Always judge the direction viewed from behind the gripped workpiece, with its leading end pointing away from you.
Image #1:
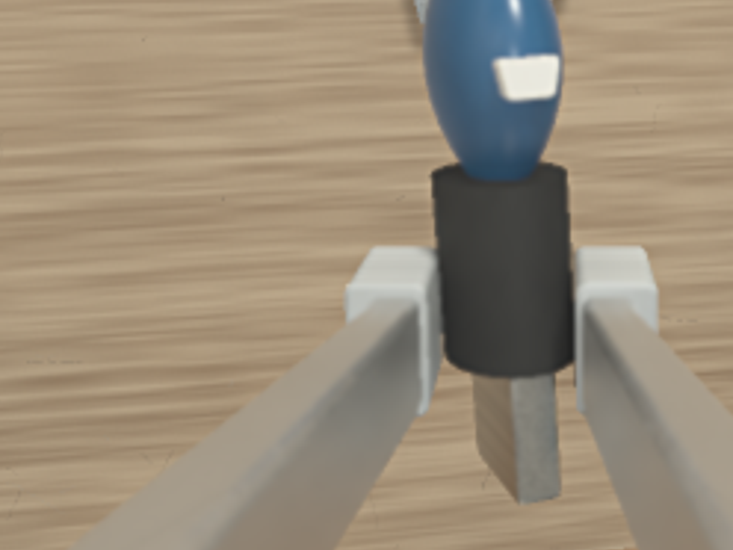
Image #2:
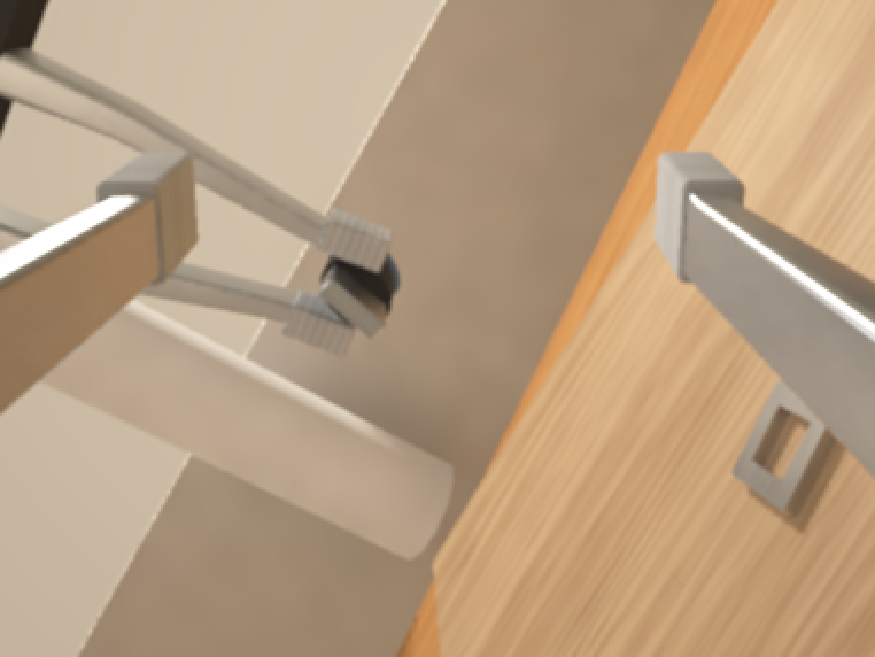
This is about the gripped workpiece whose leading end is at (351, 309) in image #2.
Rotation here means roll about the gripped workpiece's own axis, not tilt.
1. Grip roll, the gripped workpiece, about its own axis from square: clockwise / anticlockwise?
Anticlockwise
